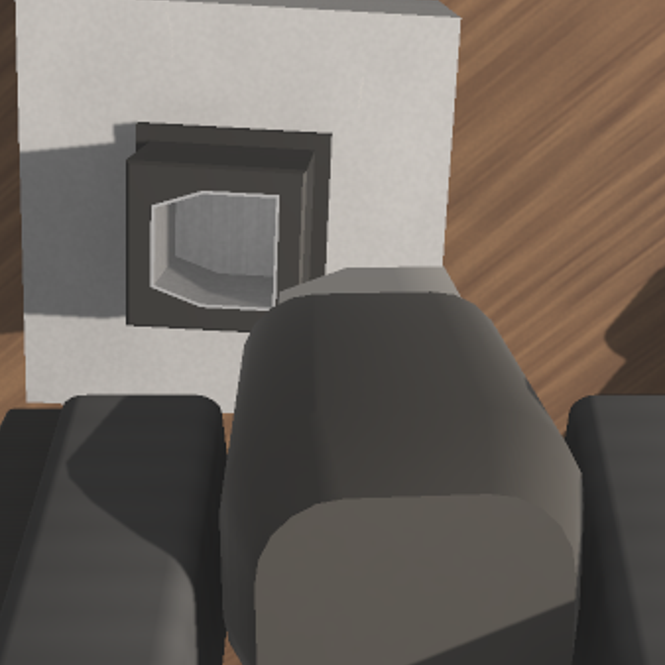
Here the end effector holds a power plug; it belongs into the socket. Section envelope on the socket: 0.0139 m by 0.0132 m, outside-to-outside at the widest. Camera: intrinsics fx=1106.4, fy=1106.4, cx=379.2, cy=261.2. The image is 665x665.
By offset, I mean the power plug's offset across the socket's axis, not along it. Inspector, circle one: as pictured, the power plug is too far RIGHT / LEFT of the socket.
Right
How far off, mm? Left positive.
-18.0 mm
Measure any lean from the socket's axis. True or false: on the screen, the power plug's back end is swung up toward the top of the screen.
True
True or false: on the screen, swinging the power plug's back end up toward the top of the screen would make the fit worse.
True
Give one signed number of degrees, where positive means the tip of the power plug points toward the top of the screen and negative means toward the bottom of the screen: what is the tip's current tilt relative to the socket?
-2
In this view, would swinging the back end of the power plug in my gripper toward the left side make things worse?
No
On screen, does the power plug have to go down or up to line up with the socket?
Down
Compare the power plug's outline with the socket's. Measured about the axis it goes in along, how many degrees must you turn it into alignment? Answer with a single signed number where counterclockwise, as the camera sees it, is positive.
-3 degrees
